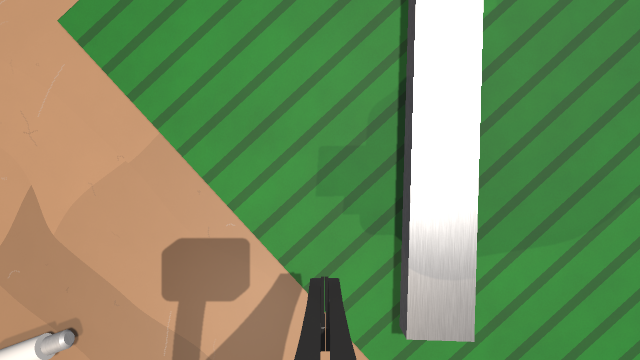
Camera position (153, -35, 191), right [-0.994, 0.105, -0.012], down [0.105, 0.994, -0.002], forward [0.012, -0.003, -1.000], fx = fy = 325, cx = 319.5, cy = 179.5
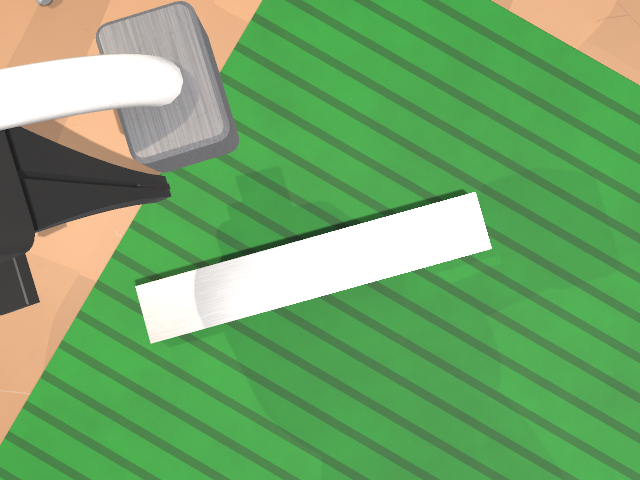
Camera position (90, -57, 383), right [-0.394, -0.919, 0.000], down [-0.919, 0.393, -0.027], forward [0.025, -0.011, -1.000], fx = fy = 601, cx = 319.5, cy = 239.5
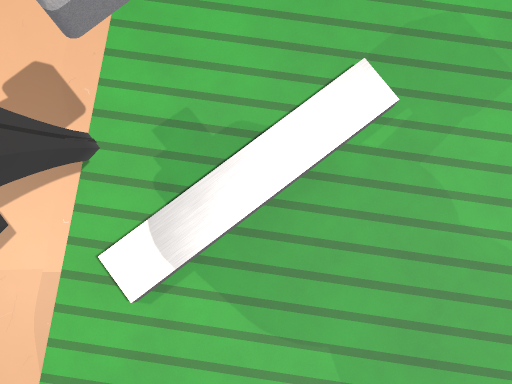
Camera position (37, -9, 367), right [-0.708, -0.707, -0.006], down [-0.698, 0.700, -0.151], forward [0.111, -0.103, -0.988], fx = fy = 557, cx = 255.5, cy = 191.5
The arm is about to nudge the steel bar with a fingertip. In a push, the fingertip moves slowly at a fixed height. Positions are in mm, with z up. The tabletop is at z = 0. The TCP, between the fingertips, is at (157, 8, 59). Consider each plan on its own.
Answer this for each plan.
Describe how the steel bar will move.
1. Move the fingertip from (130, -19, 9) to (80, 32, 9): It slides, and turns counterclockwise by about 15° (seen from above).
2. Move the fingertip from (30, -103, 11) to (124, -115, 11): It slides, and turns counterclockwise by about 30° (seen from above).
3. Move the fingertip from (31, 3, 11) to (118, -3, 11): It slides, and turns clockwise by about 25° (seen from above).
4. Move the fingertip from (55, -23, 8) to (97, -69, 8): It slides along with almost no turn.
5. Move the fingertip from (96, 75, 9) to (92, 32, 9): It slides along with almost no turn.
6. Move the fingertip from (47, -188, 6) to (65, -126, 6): It slides along with almost no turn.
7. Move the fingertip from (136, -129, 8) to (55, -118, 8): It slides, and turns clockwise by about 20° (seen from above).
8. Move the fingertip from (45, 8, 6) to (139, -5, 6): It slides, and turns clockwise by about 35° (seen from above).
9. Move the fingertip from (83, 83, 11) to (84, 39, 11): It slides along with almost no turn.
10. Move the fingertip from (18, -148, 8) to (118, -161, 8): It slides, and turns counterclockwise by about 25° (seen from above).
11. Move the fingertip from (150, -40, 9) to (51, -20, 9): It slides, and turns counterclockwise by about 30° (seen from above).
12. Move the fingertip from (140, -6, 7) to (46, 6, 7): It slides, and turns counterclockwise by about 35° (seen from above).
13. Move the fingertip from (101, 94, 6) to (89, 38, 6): It slides along with almost no turn.
